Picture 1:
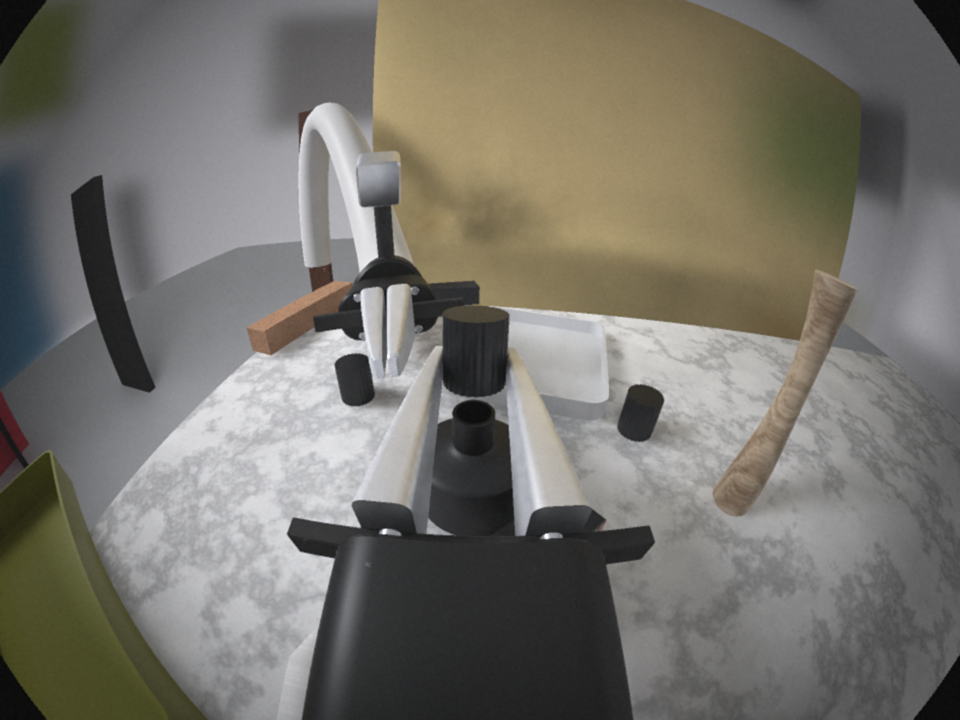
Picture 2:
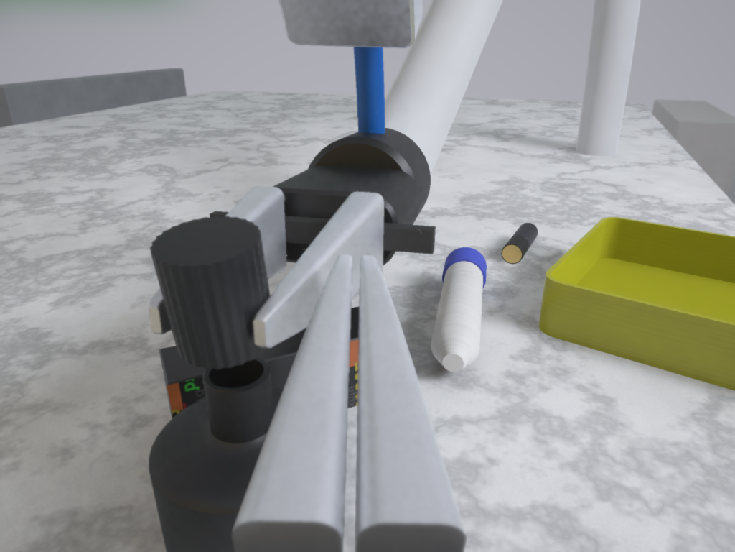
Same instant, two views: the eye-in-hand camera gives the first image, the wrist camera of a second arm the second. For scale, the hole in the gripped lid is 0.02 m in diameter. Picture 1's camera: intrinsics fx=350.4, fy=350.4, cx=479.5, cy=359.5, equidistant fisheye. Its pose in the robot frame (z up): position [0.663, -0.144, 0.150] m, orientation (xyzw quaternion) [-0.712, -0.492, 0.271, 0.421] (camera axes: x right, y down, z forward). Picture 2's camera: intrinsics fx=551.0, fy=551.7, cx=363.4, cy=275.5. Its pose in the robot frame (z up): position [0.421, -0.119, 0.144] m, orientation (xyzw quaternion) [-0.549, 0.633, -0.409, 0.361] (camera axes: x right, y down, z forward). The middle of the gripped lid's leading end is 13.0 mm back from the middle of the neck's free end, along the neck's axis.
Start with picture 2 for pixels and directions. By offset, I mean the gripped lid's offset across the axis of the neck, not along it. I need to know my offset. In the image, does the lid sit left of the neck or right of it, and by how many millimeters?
Left of it, 1 mm

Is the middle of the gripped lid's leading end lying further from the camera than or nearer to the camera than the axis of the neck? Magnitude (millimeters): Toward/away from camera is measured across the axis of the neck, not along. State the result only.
Nearer, 3 mm

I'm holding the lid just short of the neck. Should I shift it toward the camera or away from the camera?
I should shift it away from the camera.

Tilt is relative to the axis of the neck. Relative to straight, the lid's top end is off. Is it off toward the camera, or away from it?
toward

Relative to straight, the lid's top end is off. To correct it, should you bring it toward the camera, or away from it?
away

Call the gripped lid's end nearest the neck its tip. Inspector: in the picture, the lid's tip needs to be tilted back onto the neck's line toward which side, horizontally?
Left

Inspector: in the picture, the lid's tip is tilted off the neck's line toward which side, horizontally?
Right
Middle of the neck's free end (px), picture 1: (473, 412)
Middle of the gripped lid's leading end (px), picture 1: (474, 382)
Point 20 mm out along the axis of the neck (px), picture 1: (474, 372)
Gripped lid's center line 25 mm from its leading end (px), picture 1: (475, 324)
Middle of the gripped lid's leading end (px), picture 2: (226, 337)
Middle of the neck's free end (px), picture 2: (236, 372)
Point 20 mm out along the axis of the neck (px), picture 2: (228, 308)
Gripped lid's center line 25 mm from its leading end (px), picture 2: (209, 254)
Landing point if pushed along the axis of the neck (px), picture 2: (232, 378)
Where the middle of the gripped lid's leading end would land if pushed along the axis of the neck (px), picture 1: (473, 407)
